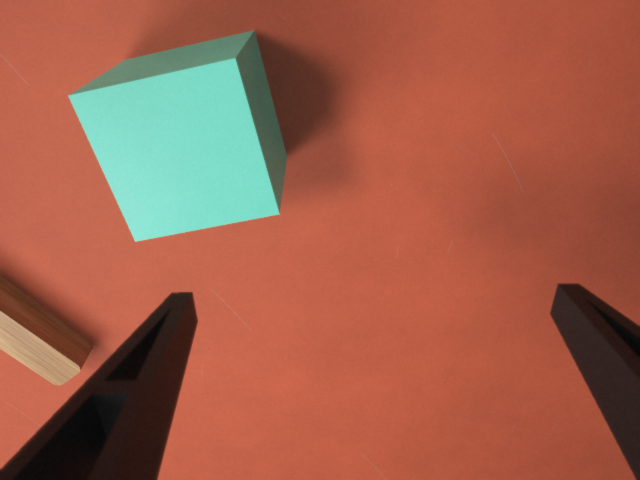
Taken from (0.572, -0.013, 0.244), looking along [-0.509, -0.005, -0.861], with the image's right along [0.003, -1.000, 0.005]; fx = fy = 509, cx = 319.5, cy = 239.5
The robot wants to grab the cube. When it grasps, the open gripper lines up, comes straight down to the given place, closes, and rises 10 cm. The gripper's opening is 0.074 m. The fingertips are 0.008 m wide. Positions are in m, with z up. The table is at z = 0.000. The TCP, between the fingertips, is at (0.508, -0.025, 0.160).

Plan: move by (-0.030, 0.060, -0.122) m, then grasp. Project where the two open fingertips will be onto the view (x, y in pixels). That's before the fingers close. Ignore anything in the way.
(124, 188) and (291, 184)

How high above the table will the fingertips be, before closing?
0.038 m

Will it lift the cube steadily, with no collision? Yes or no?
Yes

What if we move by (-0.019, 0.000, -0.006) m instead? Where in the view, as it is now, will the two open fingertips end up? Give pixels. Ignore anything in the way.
(210, 355) and (524, 348)

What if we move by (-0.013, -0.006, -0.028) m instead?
(246, 280) and (522, 274)

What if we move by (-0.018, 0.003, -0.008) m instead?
(198, 347) and (508, 341)

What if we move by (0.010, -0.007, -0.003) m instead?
(228, 258) and (594, 250)
